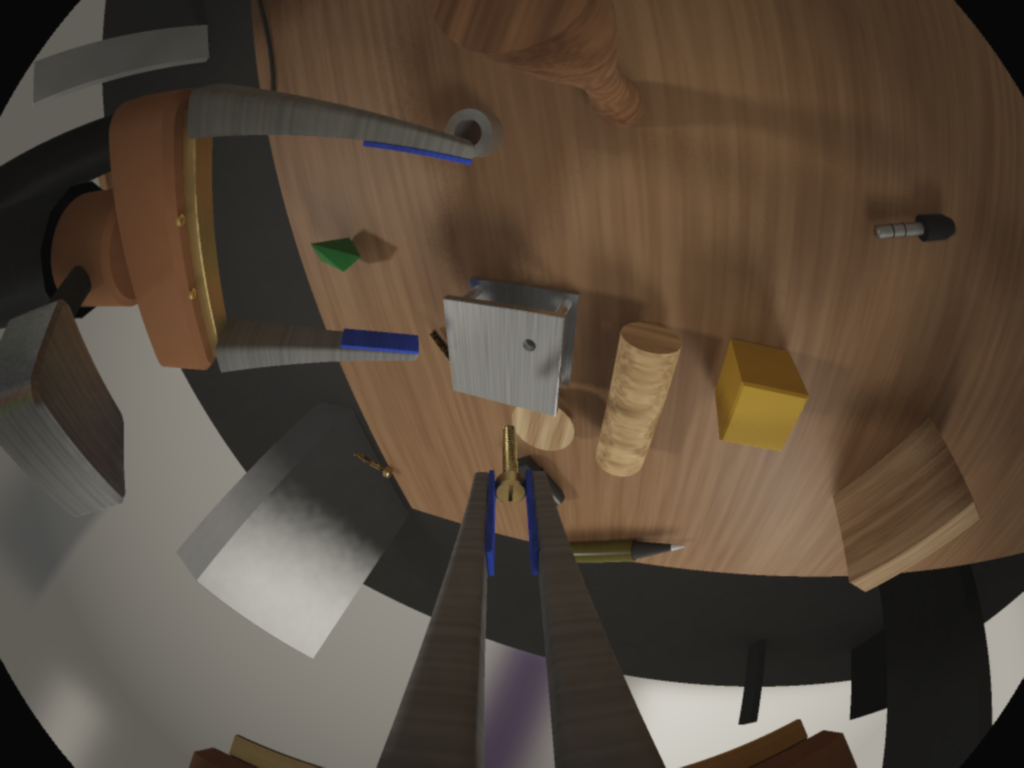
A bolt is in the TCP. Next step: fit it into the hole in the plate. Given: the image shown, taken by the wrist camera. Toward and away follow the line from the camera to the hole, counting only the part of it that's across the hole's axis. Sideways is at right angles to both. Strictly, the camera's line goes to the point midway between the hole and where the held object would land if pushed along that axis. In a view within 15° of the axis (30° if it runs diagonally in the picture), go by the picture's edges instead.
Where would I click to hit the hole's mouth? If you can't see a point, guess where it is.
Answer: [529, 345]

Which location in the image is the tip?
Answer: [509, 429]

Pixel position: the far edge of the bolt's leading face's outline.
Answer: [506, 434]

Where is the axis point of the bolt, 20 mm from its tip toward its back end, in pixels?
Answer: [509, 453]

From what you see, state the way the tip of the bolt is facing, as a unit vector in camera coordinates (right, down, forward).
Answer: [-0.03, -0.40, 0.92]

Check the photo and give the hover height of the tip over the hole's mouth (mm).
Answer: 23.5 mm

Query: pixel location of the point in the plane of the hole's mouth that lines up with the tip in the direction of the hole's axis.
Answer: [526, 399]

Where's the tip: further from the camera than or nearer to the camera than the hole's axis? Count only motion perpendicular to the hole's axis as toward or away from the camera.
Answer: Further

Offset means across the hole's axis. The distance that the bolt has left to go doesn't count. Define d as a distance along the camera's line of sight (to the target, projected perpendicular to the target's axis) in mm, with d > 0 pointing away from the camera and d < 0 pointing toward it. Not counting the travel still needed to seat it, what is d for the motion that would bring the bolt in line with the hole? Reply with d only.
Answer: -29.4

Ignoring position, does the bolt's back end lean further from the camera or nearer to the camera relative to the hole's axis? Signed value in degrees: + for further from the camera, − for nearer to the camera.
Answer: -23

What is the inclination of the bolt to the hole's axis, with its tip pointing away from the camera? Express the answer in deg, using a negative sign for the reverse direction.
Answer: +23

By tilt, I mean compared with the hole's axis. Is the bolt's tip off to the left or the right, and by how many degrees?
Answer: The left, 14°

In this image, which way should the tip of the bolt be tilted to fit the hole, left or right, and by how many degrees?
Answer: Right, 14 degrees
